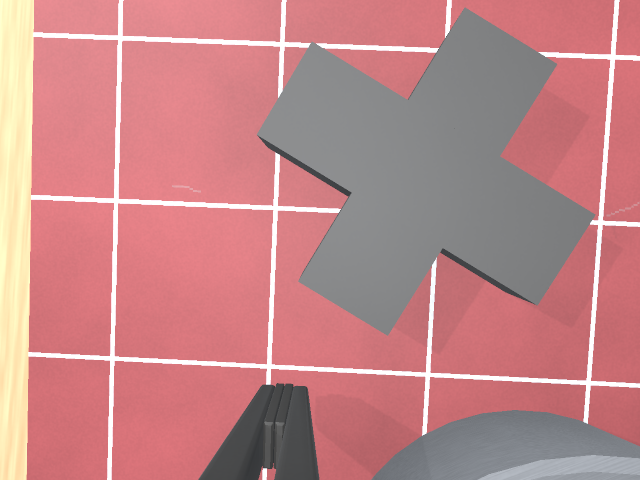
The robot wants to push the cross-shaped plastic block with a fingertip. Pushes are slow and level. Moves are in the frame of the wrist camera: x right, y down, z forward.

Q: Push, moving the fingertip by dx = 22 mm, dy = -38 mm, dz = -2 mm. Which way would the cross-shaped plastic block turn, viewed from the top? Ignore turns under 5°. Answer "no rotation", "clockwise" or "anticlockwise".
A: no rotation
